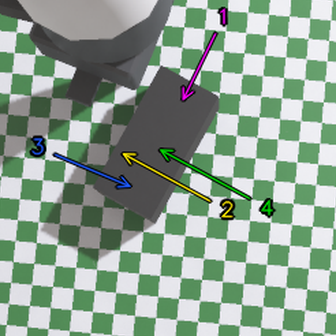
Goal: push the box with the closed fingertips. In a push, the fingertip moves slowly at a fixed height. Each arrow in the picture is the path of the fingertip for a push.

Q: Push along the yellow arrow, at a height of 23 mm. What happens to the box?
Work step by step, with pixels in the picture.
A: The push goes from [210, 201] to [123, 153].
In the picture, it goes mostly left.
The center of mass is at [158, 146].
The push's line passes below the center of mass.
Pushing left, below the center of mass, turns it clockwise.
Answer: It slides, and turns clockwise by about 45° (seen from above).
